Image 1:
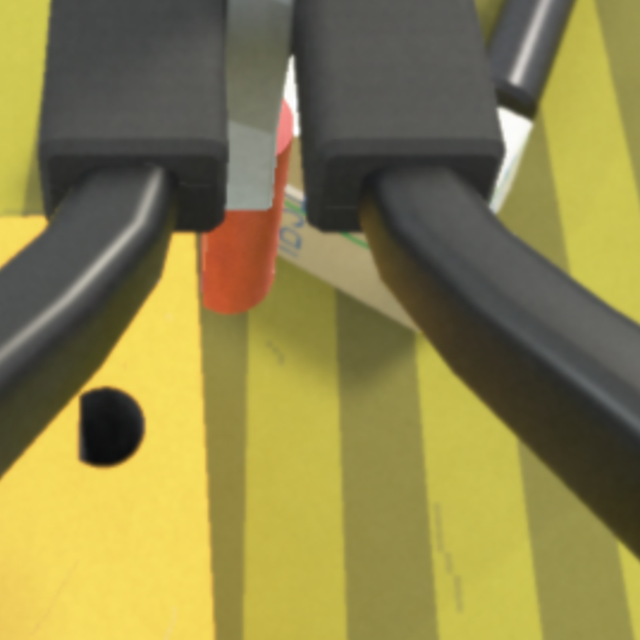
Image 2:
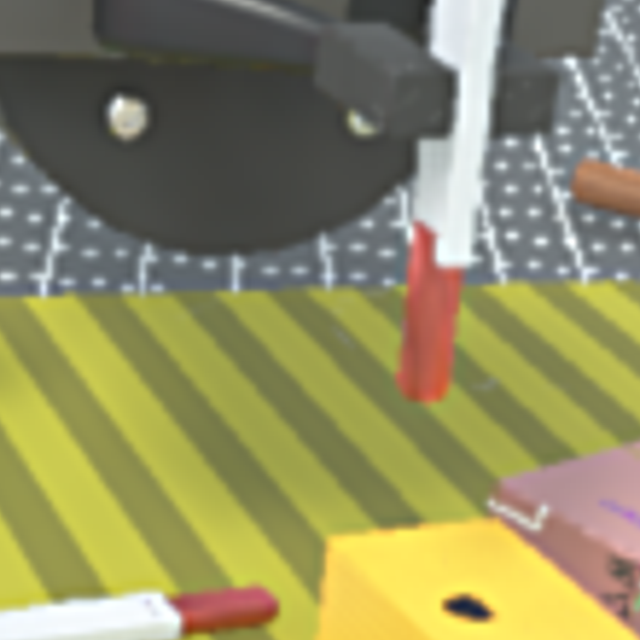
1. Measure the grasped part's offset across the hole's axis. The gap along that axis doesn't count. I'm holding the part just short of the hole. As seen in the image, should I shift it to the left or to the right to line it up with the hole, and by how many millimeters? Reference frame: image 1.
To the left, 10 mm
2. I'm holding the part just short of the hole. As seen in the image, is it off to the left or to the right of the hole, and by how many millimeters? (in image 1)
To the right, 10 mm
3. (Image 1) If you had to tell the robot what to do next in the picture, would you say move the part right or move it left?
I'd say move it left.
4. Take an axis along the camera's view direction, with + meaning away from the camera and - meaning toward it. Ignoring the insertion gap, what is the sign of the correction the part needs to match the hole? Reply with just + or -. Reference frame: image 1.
+
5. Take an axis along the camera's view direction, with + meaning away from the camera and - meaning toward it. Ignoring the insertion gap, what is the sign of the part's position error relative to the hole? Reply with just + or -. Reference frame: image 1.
-
